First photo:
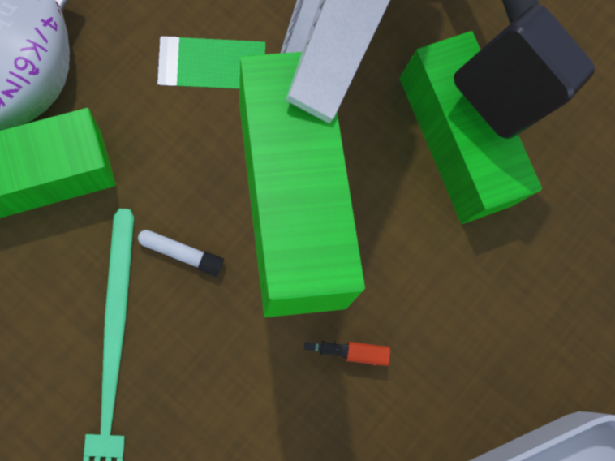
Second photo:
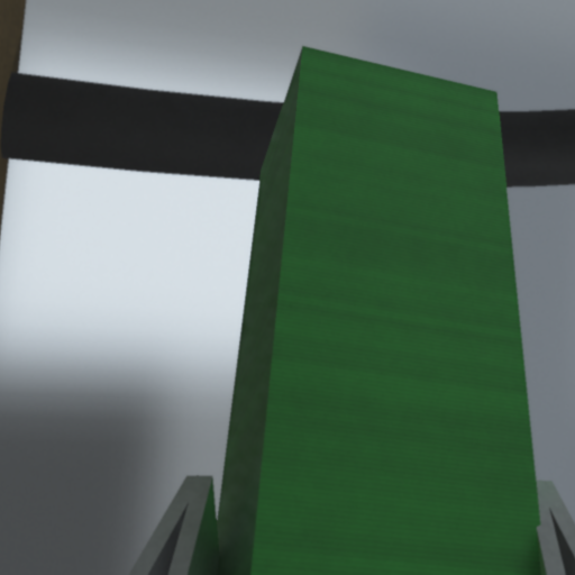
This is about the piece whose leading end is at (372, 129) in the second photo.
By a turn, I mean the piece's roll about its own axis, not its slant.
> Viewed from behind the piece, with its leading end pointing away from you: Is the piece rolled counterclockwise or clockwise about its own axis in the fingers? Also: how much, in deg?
clockwise, 17°
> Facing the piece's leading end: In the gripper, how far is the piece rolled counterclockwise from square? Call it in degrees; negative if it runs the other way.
+17
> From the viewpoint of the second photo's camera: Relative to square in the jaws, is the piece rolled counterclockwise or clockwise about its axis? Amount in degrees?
clockwise, 17°
